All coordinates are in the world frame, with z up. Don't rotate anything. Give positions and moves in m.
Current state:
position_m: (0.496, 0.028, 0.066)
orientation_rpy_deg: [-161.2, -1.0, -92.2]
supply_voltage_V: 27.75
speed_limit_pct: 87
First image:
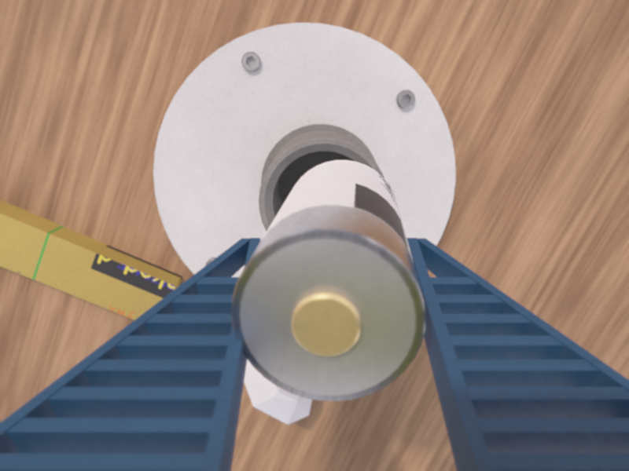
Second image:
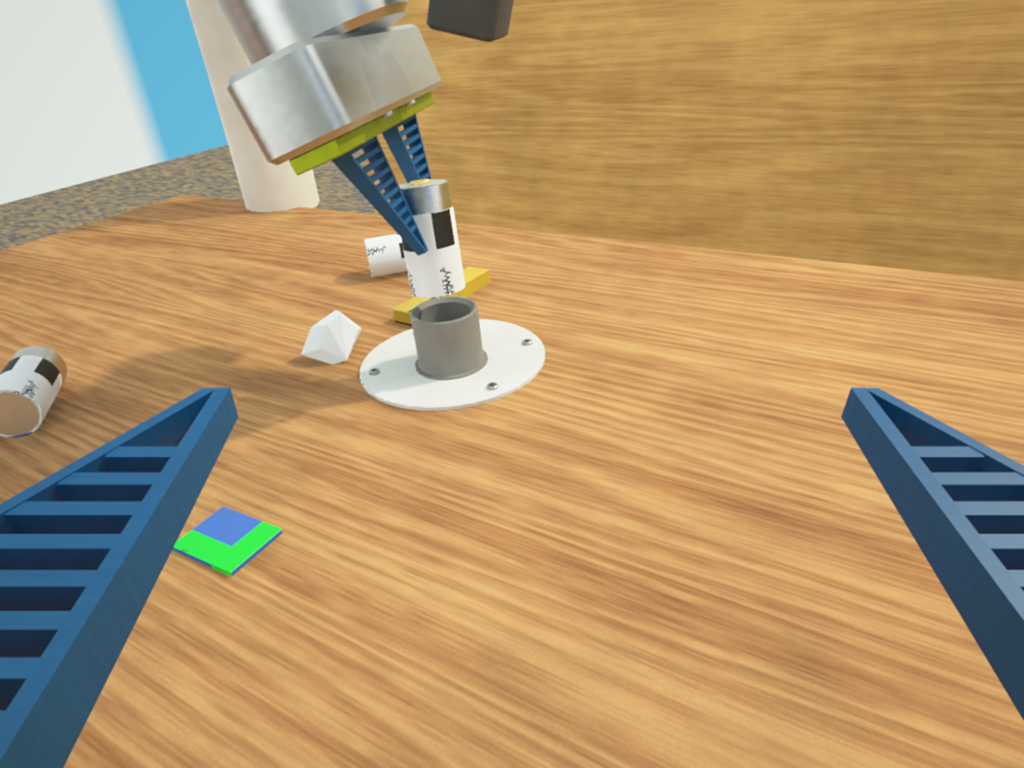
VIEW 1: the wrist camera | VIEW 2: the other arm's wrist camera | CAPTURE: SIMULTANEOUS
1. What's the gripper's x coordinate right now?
0.496 m
